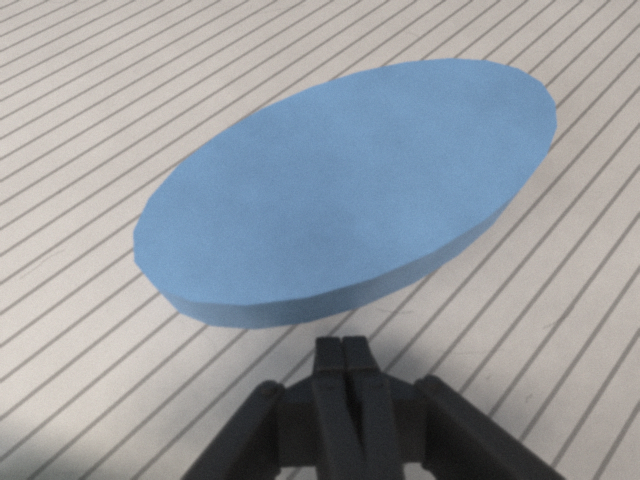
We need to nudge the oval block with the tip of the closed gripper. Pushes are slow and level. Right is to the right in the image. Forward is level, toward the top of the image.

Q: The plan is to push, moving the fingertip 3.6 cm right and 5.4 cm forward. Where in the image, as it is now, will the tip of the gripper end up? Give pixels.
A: [427, 228]

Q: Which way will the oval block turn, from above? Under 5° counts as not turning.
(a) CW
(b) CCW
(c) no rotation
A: b

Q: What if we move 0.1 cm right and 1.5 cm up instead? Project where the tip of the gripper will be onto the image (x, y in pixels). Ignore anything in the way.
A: [348, 355]

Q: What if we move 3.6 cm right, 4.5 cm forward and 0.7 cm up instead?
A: [433, 240]

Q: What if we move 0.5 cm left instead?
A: [326, 365]

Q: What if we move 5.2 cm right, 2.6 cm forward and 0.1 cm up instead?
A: [481, 292]
